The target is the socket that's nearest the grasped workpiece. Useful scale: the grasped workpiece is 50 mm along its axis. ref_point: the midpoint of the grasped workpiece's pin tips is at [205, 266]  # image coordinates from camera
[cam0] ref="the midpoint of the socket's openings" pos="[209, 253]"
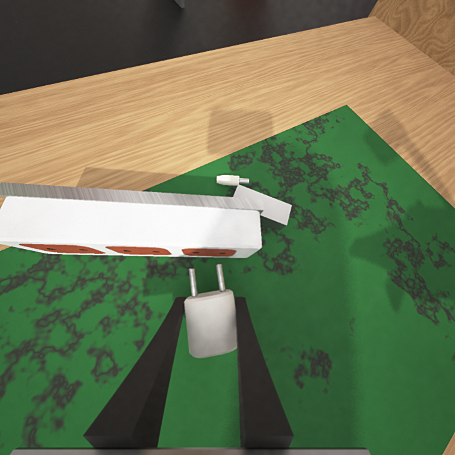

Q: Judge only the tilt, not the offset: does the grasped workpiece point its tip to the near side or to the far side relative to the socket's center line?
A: Near side
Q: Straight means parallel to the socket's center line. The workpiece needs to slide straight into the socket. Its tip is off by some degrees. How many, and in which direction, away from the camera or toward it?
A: 4 degrees, toward the camera.
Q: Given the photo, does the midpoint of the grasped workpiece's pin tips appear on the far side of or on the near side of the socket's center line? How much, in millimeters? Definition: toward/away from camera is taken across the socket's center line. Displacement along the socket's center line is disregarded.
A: Hard to tell from this view: probably between 9.0 mm to the near side and 8.0 mm to the far side. A closer look or another angle would help.
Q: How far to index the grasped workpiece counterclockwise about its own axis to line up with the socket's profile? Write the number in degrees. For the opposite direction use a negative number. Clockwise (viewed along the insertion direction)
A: -7
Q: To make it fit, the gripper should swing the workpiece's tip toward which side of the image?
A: Right
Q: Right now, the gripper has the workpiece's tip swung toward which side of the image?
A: Left
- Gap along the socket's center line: 9.6 mm
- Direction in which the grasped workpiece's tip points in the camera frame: [-0.17, -0.96, 0.24]
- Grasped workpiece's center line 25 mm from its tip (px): [210, 304]
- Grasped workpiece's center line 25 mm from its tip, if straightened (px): [203, 305]
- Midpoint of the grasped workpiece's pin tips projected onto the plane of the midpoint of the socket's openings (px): [205, 252]
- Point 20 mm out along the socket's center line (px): [208, 281]
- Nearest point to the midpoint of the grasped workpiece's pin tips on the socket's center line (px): [208, 266]
